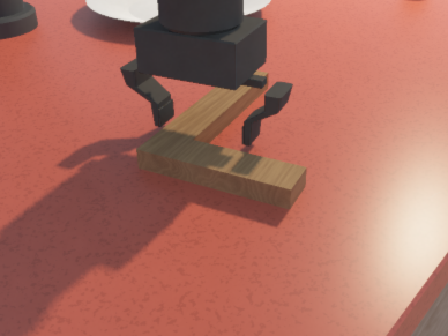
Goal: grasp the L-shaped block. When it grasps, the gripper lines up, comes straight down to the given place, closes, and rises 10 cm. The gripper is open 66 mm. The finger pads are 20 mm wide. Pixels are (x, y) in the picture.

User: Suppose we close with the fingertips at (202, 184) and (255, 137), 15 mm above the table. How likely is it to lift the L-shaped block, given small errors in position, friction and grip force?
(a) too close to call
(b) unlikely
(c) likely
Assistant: a
